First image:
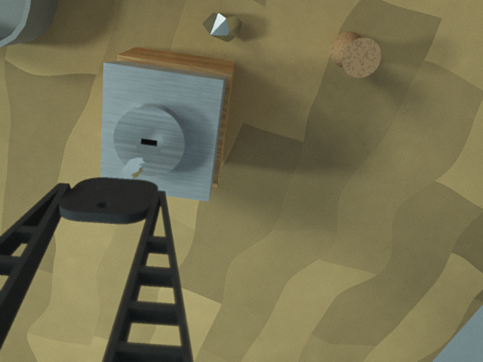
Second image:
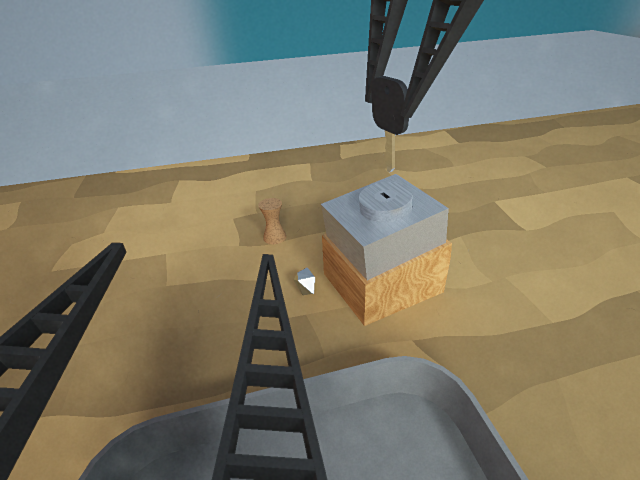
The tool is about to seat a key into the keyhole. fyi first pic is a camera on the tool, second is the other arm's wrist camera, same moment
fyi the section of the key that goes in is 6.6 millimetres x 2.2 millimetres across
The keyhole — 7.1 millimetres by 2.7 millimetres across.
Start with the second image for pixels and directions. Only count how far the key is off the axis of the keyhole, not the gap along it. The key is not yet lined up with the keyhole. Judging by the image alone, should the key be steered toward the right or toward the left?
Toward the left
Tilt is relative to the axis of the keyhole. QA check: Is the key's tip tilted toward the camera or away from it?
The tip is tilted 3° toward the camera.
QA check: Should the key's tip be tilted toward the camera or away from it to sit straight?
The tip should be tilted 3° away from the camera.
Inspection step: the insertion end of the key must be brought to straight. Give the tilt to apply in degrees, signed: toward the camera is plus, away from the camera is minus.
-3°
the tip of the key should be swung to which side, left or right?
right
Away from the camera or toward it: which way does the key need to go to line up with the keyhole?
toward
